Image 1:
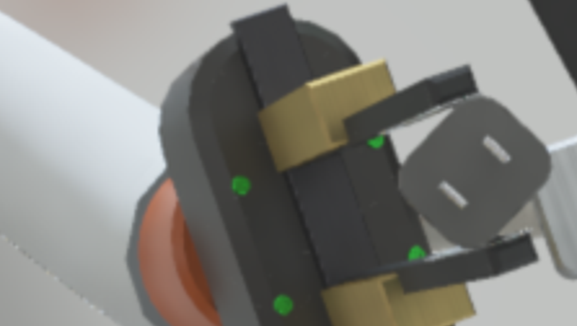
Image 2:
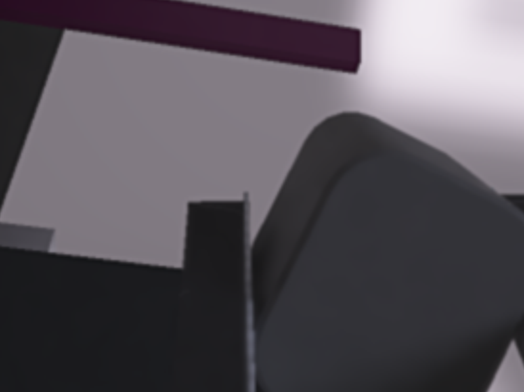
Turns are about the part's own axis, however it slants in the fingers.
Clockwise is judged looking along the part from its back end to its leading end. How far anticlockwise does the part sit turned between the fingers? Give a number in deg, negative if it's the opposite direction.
-27

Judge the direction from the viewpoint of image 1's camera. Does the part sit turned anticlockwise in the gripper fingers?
yes

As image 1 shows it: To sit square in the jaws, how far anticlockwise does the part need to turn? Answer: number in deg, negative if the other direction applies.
-27
